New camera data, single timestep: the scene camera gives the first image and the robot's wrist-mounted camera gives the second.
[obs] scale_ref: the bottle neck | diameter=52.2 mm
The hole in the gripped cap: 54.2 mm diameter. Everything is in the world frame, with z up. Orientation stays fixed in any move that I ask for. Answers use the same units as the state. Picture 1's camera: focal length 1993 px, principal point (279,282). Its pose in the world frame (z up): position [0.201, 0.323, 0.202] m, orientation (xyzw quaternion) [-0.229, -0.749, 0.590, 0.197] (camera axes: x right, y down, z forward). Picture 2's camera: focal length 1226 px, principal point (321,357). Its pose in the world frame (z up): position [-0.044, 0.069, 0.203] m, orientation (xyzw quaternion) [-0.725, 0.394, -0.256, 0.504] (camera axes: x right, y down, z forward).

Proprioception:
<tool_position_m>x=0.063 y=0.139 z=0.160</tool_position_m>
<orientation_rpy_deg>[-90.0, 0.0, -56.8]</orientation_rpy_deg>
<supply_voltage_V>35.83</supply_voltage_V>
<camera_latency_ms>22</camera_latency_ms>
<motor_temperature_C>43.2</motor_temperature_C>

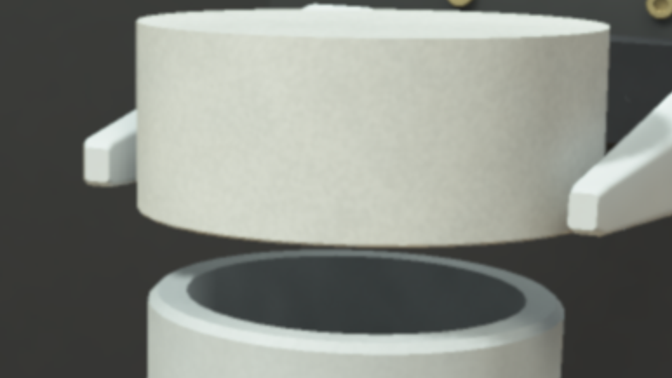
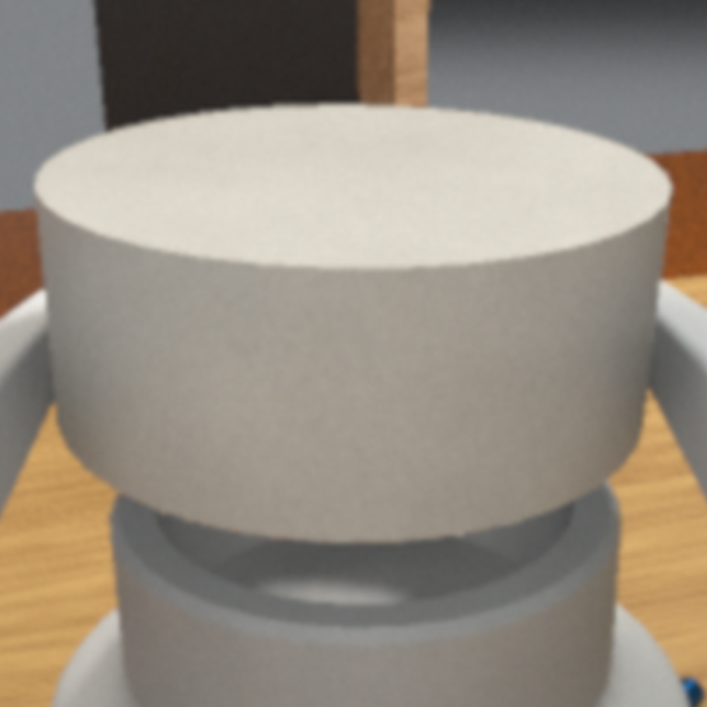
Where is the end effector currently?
x=0.063 y=0.139 z=0.160
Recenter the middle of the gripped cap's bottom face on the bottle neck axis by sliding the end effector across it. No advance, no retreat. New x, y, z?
x=0.064 y=0.138 z=0.160
